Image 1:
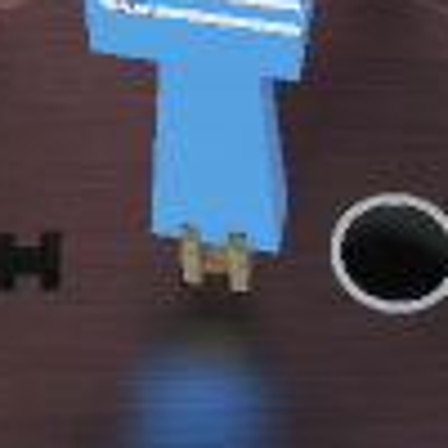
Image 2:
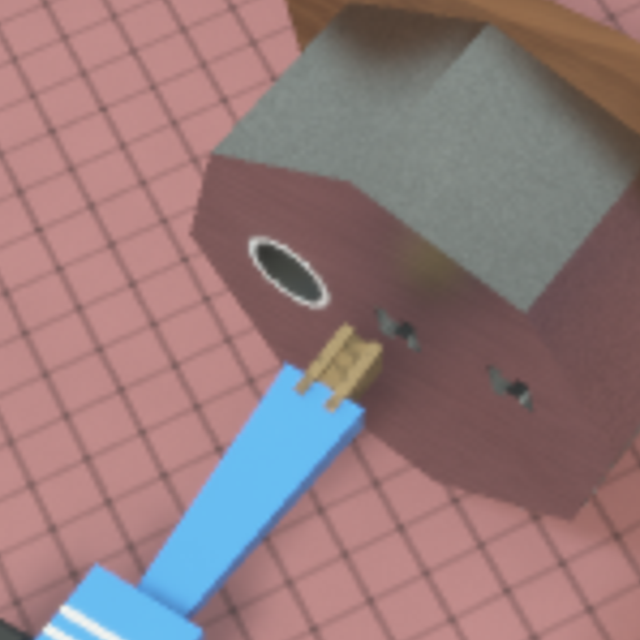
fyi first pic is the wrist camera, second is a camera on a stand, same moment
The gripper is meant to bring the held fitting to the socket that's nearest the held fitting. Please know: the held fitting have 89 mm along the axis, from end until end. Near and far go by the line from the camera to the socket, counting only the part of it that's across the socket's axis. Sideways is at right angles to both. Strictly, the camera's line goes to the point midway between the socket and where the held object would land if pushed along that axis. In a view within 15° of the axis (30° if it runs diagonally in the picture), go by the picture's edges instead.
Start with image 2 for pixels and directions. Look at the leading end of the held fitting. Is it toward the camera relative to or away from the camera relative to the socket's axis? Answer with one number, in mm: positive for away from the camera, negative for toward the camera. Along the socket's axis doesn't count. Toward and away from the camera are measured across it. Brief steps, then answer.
Image 2: tip at (363, 345), socket at (397, 329)
Image 1: tip at (221, 260), socket at (213, 257)
Let g be the gap along the axis, d the offset away from image 2's camera, and s the offset to the right in image 2
s ≈ -2.2 mm
In image 2 it looks 4.9 mm out along the axis: 0.93 g + 0.38 d = 4.9
In image 1 it looks -0.3 mm out along the axis: 0.45 g + 0.81 d + 0.37 s = -0.3
Solving: g = 6.5 mm, d = -3.0 mm
So: -3.0

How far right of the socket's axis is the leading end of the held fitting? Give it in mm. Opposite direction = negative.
-2.2

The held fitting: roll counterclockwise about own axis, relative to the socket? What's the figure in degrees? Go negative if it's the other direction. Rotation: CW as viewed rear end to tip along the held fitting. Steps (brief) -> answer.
Across its tip, its midline runs from (344, 333) to (383, 357)
Matched to the socket, that would run from (344, 336) to (383, 354)
So it's rolled about 13° clockwise
So: -13

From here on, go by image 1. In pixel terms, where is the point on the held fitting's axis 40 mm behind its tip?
(213, 60)

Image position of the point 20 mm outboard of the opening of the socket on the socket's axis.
(217, 169)

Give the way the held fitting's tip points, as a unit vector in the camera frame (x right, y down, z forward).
[0.05, 0.60, 0.80]

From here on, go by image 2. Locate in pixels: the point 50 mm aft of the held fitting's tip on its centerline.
(154, 616)

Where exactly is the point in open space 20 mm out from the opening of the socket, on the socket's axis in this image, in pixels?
(313, 429)

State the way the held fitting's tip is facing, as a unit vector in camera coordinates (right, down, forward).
[0.49, -0.70, 0.52]

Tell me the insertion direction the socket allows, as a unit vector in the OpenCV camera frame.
[0.53, -0.68, 0.51]

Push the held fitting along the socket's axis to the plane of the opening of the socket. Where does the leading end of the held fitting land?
(390, 314)

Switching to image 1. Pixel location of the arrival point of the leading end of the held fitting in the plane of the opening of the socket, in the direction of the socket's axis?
(219, 286)

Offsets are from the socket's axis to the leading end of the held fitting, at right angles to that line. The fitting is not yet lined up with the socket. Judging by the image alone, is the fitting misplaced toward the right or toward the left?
Toward the right

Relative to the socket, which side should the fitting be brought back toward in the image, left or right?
Left

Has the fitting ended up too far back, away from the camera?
No

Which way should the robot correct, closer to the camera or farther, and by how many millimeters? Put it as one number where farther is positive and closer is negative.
+3.5 mm

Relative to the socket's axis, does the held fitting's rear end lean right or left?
left

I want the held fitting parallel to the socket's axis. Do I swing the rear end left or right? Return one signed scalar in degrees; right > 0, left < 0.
2
